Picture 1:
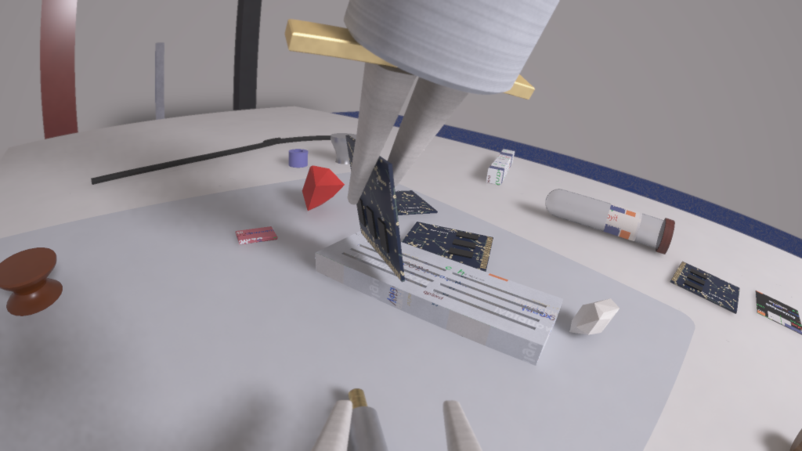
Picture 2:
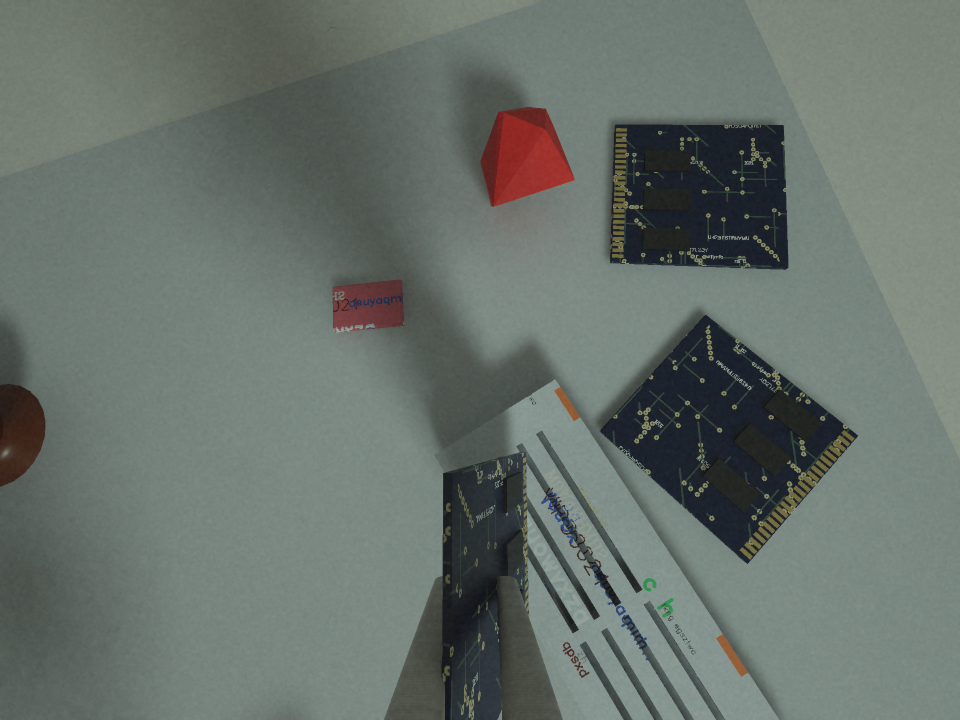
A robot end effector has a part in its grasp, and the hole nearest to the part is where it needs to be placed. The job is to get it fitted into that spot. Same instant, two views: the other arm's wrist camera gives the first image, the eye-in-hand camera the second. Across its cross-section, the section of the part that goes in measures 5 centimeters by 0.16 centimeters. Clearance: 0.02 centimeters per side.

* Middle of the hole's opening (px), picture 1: (381, 269)
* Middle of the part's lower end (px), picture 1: (380, 255)
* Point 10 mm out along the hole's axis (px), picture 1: (383, 251)
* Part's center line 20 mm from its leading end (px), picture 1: (375, 219)
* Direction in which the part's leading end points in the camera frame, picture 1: [0.09, 0.86, 0.50]
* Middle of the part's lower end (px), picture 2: (524, 546)
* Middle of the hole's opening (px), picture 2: (525, 547)
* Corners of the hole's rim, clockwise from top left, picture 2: (477, 471), (482, 467), (578, 629), (572, 633)
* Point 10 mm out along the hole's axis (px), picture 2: (526, 556)
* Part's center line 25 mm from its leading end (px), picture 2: (499, 576)
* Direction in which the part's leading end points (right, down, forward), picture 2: [0.31, 0.13, 0.94]
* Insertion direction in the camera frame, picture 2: [0.10, 0.17, 0.98]
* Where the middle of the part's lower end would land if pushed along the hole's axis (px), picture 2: (524, 540)
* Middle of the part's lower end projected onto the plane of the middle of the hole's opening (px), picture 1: (379, 267)
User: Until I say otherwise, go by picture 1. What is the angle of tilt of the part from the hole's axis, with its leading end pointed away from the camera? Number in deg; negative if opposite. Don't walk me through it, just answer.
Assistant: 7.1
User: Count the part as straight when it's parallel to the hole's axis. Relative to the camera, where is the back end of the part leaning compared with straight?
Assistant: Toward the camera
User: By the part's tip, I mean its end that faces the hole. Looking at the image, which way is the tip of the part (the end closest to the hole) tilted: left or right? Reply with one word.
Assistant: right
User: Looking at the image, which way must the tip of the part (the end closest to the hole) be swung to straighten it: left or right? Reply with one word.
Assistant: left
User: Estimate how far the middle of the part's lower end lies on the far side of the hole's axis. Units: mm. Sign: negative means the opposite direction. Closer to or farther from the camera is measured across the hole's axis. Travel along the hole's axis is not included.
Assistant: 1.5
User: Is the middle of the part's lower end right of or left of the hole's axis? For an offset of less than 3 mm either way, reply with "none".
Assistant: none
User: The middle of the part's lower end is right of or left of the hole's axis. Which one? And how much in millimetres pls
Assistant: 1.0 mm left
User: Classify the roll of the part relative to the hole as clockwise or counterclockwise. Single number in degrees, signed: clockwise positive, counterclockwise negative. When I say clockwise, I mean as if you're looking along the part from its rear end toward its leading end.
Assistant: 31.7
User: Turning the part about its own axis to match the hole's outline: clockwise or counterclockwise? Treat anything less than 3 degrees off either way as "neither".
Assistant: Counterclockwise
